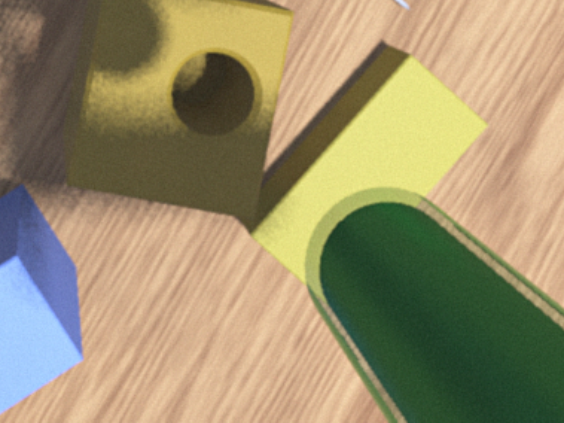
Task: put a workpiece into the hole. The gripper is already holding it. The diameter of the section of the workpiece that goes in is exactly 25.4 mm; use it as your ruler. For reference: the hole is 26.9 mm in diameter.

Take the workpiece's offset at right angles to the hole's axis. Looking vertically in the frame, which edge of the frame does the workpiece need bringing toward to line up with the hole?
The bottom edge
